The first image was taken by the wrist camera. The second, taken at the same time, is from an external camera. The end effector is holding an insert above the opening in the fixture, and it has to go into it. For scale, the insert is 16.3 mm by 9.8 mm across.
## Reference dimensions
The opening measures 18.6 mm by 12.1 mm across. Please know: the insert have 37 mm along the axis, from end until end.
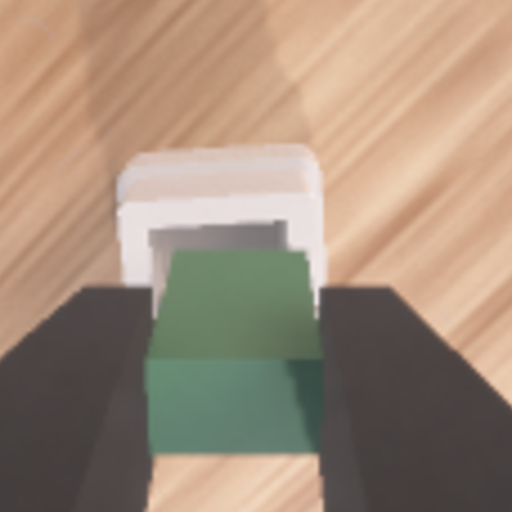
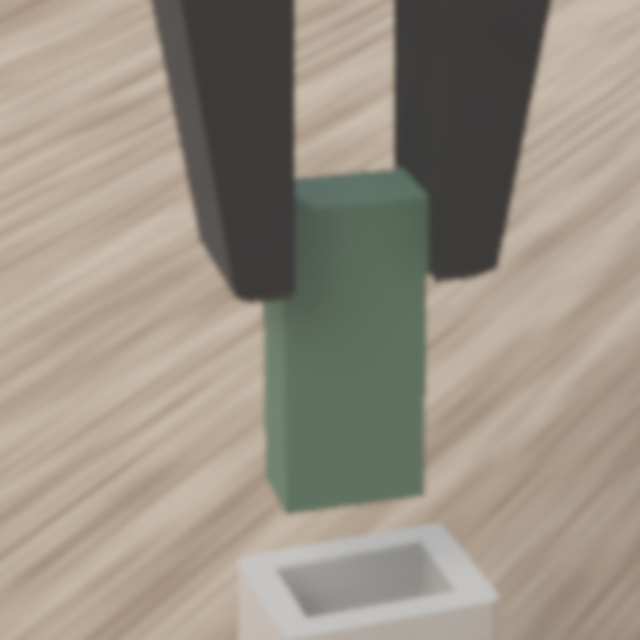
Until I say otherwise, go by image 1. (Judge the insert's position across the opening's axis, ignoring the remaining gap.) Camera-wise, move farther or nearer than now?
Farther
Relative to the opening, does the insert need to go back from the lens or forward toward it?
Back from the lens, 1.8 mm.
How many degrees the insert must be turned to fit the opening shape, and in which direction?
3° counterclockwise
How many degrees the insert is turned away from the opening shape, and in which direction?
3° clockwise
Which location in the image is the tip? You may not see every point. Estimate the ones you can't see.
[240, 287]
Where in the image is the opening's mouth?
[219, 268]
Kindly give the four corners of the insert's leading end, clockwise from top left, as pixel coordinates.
[174, 249], [307, 249], [306, 324], [176, 324]
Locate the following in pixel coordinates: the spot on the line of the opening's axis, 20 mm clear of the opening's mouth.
[213, 316]
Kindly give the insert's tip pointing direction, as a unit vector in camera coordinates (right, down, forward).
[0.00, -0.33, 0.95]
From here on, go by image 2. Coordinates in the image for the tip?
[344, 486]
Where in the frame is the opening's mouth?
[366, 578]
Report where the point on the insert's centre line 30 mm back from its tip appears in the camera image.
[344, 244]
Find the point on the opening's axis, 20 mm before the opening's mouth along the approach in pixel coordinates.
[366, 425]
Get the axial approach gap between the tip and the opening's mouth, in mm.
13.4 mm
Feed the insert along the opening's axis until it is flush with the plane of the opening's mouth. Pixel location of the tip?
[344, 588]
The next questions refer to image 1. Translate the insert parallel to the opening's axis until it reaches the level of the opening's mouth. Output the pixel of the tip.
[242, 257]
